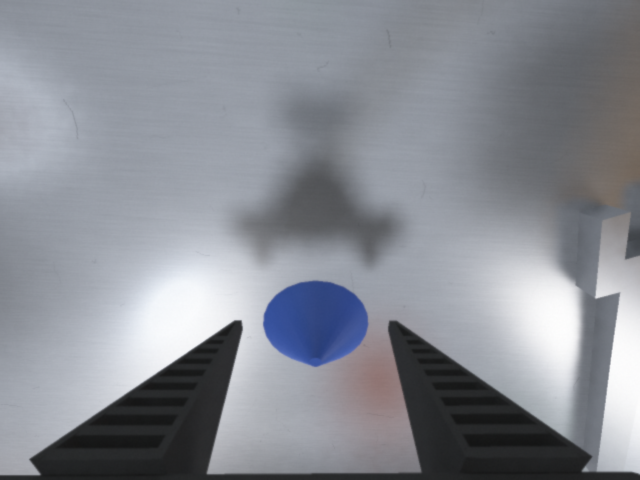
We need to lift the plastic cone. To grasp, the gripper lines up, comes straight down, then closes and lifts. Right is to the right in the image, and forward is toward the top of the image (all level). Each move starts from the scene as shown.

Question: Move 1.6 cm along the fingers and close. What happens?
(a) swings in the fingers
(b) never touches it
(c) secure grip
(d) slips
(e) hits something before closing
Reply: d

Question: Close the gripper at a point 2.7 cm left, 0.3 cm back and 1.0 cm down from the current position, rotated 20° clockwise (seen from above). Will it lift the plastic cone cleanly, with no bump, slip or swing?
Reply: No.
